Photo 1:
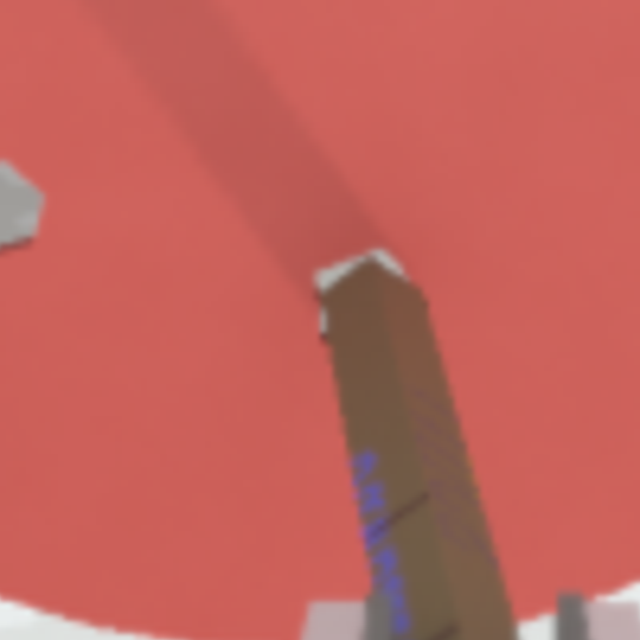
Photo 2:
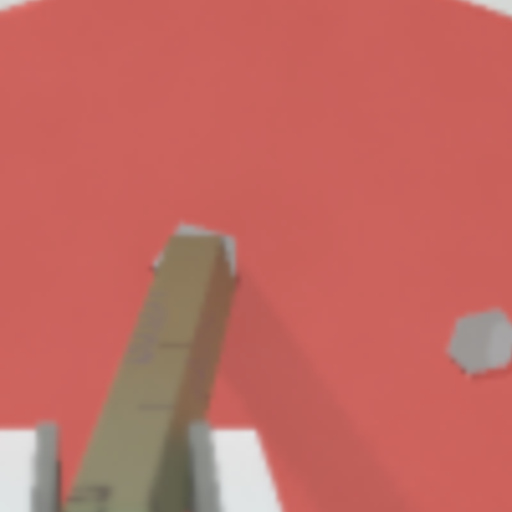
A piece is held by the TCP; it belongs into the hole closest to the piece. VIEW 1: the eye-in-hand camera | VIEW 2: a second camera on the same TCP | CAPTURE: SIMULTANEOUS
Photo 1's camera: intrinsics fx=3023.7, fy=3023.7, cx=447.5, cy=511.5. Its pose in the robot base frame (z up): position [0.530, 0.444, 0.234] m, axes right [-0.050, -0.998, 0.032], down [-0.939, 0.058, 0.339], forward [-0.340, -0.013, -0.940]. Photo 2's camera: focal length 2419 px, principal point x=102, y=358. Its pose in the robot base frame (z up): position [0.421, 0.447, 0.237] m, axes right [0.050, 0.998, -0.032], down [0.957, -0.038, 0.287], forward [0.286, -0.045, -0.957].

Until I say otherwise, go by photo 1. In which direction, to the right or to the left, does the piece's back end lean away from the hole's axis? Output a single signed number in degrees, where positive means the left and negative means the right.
-3.8
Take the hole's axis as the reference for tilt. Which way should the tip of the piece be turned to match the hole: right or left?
Right
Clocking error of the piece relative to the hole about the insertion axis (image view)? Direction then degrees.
CCW 15.3 deg
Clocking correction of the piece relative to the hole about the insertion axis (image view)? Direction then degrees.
CW 15.3 deg
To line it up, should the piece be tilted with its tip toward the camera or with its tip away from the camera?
Tilt it 3.3° with its tip away from the camera.
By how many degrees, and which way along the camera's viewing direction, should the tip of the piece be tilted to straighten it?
3.3° away from the camera
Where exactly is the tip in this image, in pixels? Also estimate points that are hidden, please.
x=370, y=305
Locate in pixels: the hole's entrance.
x=367, y=305
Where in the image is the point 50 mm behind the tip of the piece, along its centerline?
x=440, y=612
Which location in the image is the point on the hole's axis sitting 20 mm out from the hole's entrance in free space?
x=369, y=393
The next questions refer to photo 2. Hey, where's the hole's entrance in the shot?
x=197, y=266
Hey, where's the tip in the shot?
x=195, y=269
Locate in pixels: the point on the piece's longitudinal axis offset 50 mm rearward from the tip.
x=149, y=416
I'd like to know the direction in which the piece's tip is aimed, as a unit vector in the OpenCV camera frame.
[0.10, -0.23, 0.97]
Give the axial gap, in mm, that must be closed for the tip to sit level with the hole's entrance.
0.4 mm
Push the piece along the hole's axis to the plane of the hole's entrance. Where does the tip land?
x=195, y=267
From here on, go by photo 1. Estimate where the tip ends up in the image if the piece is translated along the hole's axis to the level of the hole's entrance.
x=370, y=303
